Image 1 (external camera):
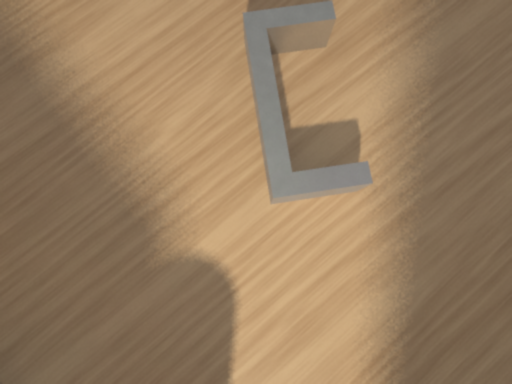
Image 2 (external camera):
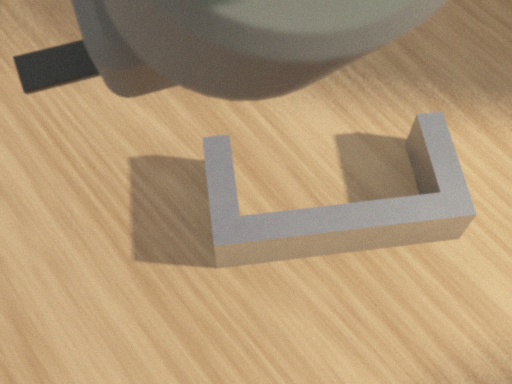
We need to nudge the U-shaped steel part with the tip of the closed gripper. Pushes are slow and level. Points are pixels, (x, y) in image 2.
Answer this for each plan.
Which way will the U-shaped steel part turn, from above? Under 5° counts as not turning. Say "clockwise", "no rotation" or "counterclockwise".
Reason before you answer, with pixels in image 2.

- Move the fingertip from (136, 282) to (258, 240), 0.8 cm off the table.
Center of mass: (335, 206)
Looking along the push, its line passes 0.2 cm right of the center of mass.
That leaves almost no lever to turn it.
Answer: no rotation
